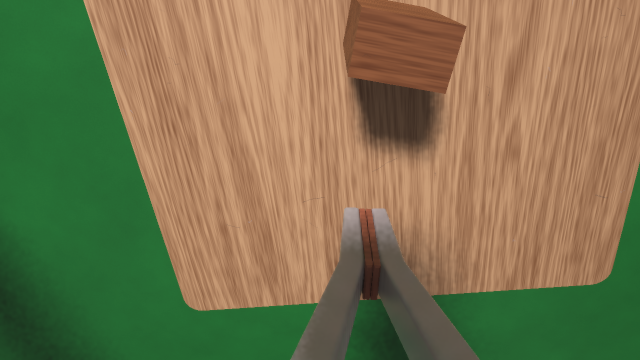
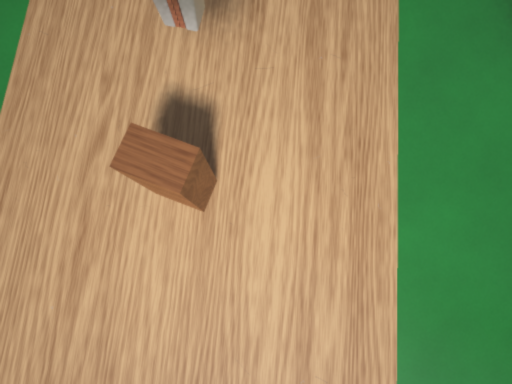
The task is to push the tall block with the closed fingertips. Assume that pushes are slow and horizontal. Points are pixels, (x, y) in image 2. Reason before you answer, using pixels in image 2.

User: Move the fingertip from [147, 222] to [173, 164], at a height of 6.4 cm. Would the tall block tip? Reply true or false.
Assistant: Center of mass: [173, 174]
The push is 6.4 cm up, and the edge of the base is 1.4 cm past the center of mass.
Tipping takes table friction over about 0.2, and most tables have more.
Answer: true
